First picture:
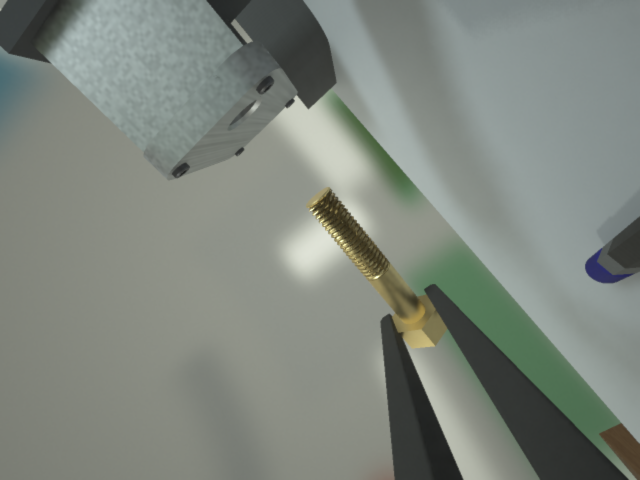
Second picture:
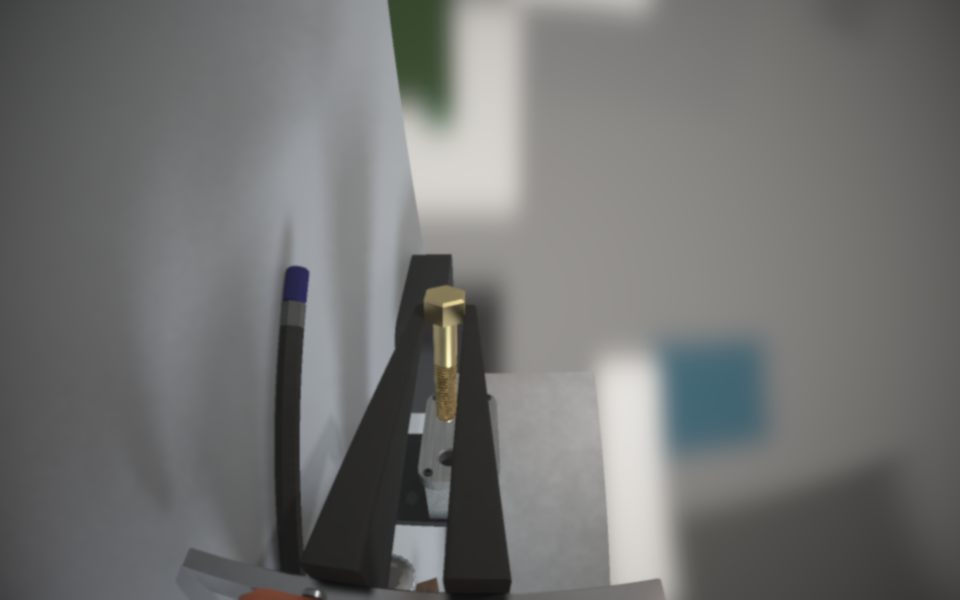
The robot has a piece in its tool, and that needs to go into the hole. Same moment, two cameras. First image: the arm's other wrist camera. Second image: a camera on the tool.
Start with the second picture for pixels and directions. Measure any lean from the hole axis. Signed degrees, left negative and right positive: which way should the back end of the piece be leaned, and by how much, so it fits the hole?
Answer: -2°
